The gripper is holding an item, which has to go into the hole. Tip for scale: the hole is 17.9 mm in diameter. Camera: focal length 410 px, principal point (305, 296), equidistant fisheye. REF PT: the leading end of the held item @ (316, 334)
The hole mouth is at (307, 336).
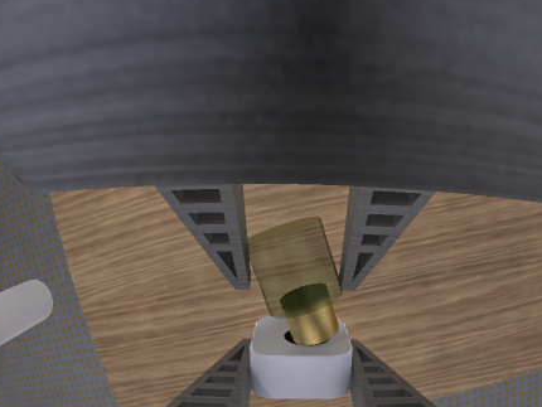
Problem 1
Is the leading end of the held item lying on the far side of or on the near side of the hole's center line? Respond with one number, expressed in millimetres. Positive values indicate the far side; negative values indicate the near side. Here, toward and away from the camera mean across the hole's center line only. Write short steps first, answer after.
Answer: Tip at (316, 334), hole at (307, 336)
Gap along the axis ≈ 4.0 mm
Pushed straight in, it lands at (316, 344)
Its miss has a component of 7.9 px to the near side
Scale that way ≈ 1.06 px/mm
Offset = 7.9 / 1.06 = 7.5 mm
Answer: -7.5
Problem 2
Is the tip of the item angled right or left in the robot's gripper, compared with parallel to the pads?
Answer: Right
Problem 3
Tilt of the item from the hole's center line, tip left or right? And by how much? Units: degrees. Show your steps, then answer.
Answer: Tip at (316, 334)
30 mm back along its center line: (291, 257)
If it were straight, that would be at (319, 253)
The difference has a component of 27.8 px left
At about 2.92 px/mm, that's 27.8 / 2.92 = 9.5 mm
Its back end leans asin(9.5 / 30) = 18° that way, so its tip points right
Answer: Right, 18°
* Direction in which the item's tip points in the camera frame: [0.30, 0.91, 0.30]
